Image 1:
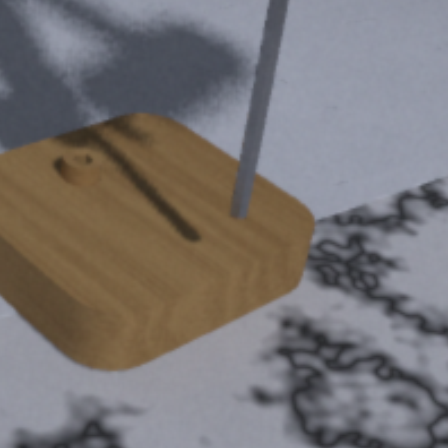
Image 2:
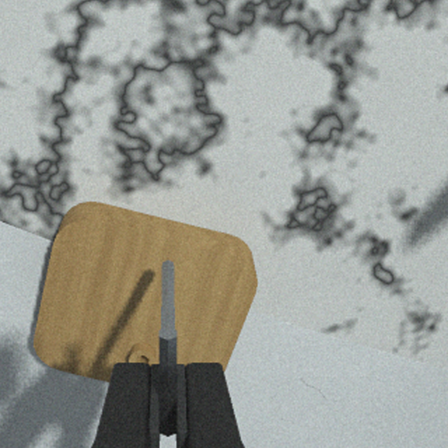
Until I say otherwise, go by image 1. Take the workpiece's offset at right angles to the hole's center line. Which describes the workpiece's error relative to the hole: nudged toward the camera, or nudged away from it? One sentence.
It's nudged toward the camera.
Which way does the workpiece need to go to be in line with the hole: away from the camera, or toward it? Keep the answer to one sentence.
It needs to go away from the camera.
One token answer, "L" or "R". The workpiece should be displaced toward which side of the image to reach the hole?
L
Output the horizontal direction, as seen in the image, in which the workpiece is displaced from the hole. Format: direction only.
right
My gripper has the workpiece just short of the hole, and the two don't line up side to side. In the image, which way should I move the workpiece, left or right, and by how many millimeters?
Left, 34 mm
